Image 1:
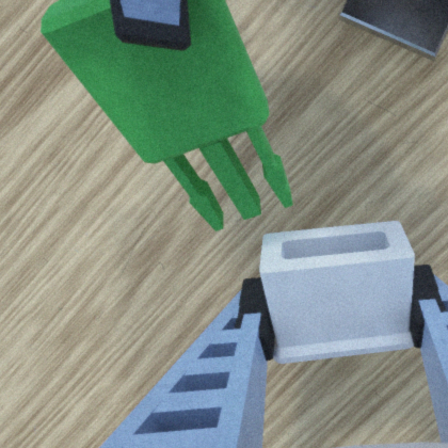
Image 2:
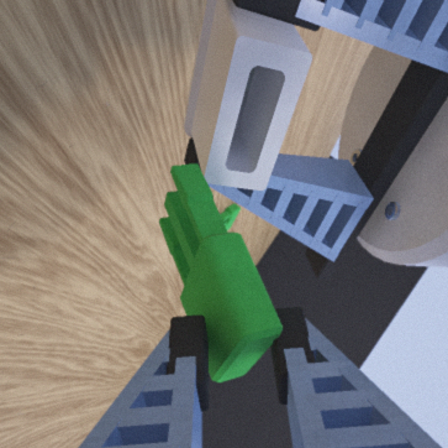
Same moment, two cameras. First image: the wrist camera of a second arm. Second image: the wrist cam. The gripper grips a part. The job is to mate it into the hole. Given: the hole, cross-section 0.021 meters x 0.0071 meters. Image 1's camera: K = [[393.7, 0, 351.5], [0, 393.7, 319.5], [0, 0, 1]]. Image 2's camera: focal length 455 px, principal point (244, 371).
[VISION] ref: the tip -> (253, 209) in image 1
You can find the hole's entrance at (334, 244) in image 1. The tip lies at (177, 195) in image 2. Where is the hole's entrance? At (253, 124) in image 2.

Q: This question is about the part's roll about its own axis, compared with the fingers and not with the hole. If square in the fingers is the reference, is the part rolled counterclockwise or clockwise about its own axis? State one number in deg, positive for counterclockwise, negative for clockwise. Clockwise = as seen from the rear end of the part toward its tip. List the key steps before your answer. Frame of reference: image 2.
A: Across its tip, its midline runs from (164, 196) to (189, 194)
Square in the fingers, that would run from (164, 199) to (189, 190)
So it's rolled about 20° clockwise
So: -20
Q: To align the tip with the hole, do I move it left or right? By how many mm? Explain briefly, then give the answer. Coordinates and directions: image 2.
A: Tip at (177, 195), hole at (253, 124)
Gap along the axis ≈ 2.9 mm
Pushed straight in, it lands at (175, 187)
Its miss has a component of 91.8 px left
Scale that way ≈ 4.76 px/mm
Offset = 91.8 / 4.76 = 19.3 mm
So: right, 19.3 mm
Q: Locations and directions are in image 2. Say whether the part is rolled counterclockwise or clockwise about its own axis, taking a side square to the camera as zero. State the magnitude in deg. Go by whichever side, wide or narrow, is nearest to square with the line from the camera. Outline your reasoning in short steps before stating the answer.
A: Across its tip, its midline runs from (164, 196) to (189, 194)
Square to the camera, that would run from (164, 200) to (189, 190)
So it's rolled about 26° clockwise
So: clockwise, 26°
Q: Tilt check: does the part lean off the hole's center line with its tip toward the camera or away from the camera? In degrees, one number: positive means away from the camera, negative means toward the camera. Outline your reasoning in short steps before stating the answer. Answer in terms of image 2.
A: If it were straight, the part would be seen about 36° from end-on
It's seen about 54° from end-on
Its rear end leans 54 - 36 = 18° away from the camera, so its tip points toward the camera
So: -18
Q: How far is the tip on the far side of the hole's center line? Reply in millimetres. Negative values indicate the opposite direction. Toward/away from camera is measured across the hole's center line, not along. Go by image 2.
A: 8.2
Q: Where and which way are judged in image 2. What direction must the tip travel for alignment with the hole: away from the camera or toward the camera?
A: toward
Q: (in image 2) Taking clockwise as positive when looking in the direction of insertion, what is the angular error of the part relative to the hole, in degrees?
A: -2°
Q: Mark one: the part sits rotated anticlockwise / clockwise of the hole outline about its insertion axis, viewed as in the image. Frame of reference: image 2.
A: anticlockwise
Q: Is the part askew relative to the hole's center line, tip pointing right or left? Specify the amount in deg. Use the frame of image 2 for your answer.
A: left, 7°
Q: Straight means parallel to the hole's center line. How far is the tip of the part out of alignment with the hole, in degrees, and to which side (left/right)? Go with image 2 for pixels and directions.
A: 7 degrees, left
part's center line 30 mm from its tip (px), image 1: (165, 62)
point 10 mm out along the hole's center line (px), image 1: (330, 195)
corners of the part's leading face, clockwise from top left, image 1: (215, 213), (290, 188), (293, 205), (215, 231)
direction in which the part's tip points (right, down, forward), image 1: [0.23, 0.51, 0.83]
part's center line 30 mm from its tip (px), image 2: (227, 316)
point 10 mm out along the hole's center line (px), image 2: (264, 153)
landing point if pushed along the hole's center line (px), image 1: (255, 222)
